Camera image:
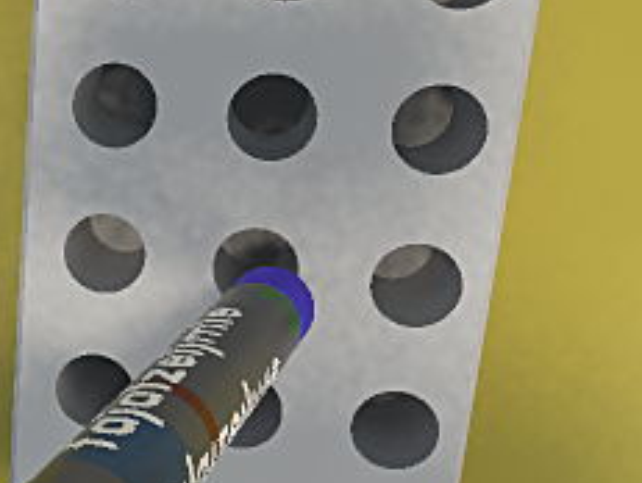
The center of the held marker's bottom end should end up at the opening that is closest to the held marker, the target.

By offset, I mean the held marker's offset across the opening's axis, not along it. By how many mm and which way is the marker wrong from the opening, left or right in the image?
3 mm right

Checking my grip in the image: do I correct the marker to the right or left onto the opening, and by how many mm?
Left, 3 mm

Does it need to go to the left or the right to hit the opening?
left

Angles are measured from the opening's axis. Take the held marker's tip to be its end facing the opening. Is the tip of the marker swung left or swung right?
It's swung right.

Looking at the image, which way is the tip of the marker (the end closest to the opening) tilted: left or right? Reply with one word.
right

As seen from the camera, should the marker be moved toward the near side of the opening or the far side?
near

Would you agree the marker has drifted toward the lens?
No

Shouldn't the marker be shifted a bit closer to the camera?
Yes
